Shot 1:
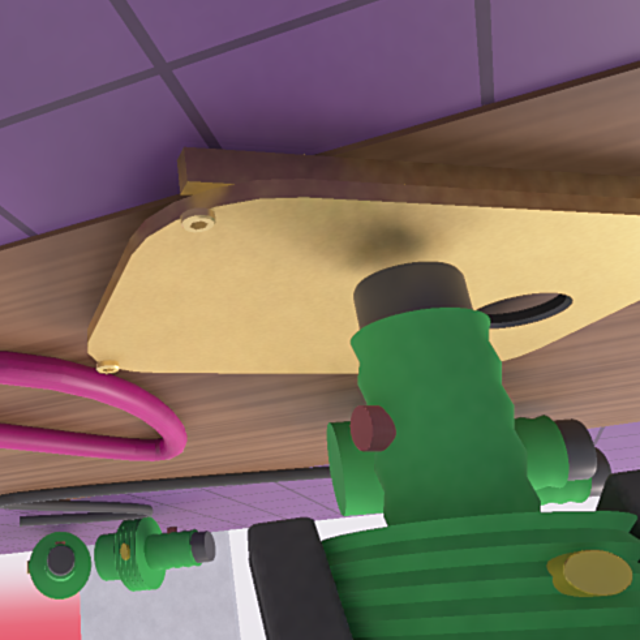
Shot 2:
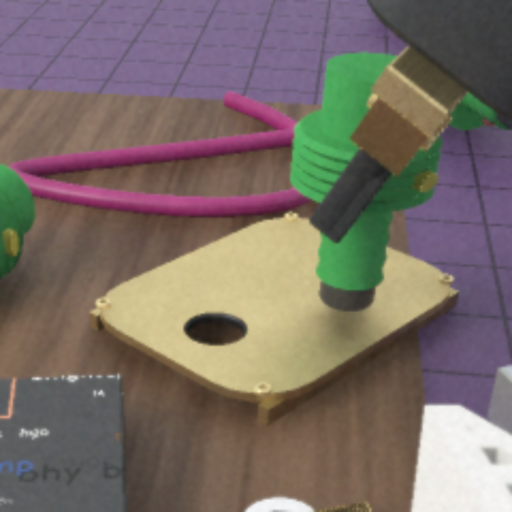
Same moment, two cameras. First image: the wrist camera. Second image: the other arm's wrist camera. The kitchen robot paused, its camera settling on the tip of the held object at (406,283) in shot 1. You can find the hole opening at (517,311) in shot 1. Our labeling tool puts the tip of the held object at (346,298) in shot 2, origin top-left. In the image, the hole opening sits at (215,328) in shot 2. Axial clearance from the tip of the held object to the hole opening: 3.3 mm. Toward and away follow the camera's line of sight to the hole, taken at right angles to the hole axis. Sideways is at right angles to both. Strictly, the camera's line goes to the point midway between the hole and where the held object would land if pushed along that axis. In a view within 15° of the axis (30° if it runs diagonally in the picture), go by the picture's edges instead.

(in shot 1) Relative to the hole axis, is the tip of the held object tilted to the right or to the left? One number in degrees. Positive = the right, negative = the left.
0
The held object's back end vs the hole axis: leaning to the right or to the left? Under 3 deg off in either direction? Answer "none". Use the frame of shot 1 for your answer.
none
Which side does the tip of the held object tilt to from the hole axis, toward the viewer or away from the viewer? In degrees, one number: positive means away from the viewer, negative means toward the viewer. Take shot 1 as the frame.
+1
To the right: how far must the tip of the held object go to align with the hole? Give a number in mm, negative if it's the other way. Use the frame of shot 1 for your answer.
+13.7
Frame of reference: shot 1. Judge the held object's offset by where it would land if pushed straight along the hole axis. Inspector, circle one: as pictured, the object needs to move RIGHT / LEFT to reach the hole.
Right
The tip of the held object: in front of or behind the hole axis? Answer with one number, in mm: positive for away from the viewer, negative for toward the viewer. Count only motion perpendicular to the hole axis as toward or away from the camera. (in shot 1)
-32.9
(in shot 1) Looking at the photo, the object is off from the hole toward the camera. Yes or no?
Yes
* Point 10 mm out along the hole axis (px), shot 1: (535,370)
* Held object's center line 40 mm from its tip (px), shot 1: (482,608)
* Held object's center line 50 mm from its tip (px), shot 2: (371,109)
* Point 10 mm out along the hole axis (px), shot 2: (216,293)
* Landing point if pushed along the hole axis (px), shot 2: (345,309)
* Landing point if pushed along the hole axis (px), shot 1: (401,261)
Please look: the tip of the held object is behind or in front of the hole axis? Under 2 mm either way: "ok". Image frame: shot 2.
Behind
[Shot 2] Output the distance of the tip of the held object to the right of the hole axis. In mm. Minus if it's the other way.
+33.0
